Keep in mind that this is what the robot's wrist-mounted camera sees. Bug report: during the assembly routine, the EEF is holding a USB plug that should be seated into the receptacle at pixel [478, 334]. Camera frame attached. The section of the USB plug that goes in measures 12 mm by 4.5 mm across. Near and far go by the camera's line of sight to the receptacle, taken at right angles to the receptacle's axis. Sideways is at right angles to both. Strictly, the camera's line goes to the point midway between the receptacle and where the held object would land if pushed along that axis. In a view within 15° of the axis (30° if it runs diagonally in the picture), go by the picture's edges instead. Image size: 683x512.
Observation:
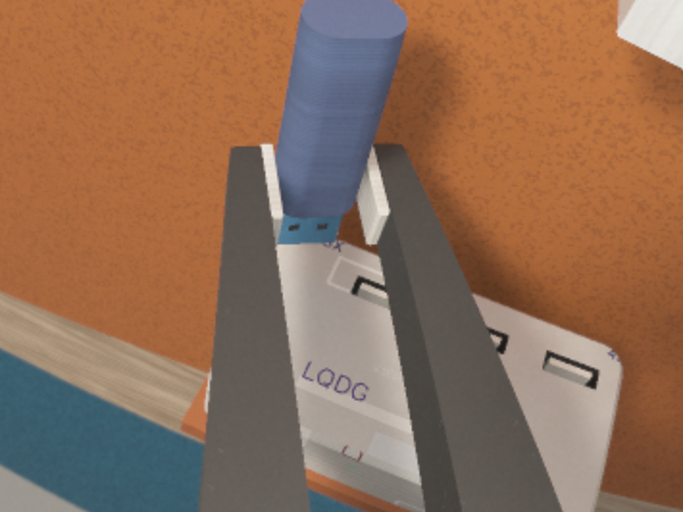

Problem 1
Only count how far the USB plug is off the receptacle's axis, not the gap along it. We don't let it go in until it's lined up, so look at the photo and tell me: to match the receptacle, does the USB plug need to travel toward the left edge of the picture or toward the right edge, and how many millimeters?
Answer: Toward the right edge, 39.3 mm
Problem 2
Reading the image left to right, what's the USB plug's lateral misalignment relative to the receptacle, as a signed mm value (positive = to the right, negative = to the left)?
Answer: -39.3 mm
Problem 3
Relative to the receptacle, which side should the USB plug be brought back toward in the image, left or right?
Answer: Right
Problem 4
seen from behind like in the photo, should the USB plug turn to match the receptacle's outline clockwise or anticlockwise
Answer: clockwise
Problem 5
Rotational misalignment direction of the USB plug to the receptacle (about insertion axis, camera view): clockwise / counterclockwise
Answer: counterclockwise
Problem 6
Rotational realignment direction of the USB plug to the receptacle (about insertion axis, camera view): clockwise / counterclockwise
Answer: clockwise
